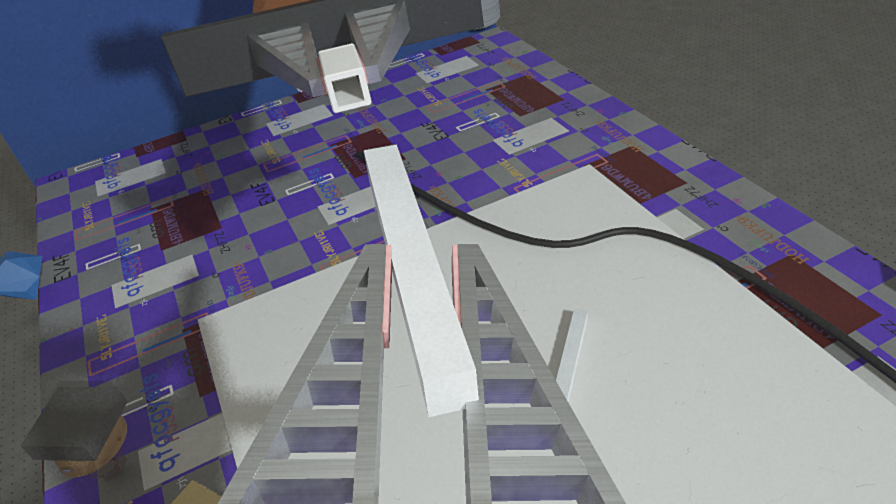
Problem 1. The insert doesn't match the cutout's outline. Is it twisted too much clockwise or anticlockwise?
clockwise
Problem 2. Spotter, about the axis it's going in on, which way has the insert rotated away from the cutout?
Clockwise
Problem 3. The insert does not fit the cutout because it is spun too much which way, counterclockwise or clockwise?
clockwise
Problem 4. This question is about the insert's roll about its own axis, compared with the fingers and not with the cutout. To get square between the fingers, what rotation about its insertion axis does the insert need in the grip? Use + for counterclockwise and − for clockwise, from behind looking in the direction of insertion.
-6°
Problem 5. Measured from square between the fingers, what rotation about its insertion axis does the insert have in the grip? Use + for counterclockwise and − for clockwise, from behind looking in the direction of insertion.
6°
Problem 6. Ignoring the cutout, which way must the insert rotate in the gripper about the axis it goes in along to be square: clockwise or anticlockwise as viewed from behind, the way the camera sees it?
clockwise
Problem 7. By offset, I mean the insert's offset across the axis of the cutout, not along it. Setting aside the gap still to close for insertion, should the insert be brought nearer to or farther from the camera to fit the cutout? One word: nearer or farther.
nearer
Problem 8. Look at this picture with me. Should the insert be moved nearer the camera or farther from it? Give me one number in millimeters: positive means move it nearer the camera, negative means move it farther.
+2.2 mm
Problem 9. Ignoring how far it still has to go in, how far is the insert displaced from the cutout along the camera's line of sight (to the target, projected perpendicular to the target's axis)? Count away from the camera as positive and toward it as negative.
+2.2 mm
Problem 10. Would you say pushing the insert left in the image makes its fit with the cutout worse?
No
